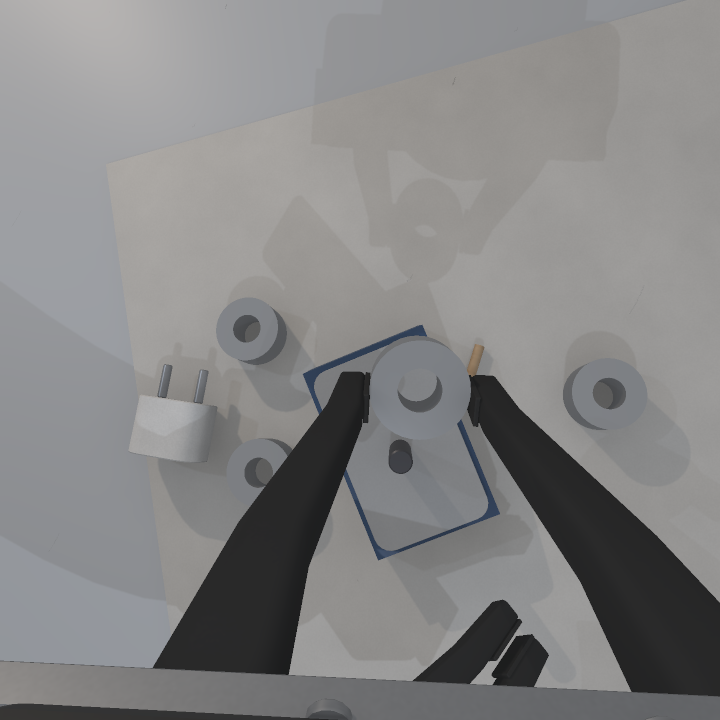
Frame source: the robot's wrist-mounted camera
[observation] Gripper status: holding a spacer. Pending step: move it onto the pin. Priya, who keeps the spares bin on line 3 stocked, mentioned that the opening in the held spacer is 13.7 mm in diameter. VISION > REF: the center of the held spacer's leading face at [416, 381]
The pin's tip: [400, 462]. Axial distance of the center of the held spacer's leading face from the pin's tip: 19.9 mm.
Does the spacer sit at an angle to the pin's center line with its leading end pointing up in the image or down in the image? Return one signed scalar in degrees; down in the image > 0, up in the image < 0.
-7
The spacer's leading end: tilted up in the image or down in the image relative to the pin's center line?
Up
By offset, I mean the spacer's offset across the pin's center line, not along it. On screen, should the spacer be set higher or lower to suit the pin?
lower
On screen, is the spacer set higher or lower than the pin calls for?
higher
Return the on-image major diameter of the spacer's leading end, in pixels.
92 px
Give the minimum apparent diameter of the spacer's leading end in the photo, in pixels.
90 px
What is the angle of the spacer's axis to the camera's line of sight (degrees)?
11 degrees
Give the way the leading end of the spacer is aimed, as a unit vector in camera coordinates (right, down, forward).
[0.04, -0.14, 0.99]
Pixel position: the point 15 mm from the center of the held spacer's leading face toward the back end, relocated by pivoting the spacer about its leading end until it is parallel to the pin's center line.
[418, 383]
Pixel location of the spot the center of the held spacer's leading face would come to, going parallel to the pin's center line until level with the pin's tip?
[414, 378]
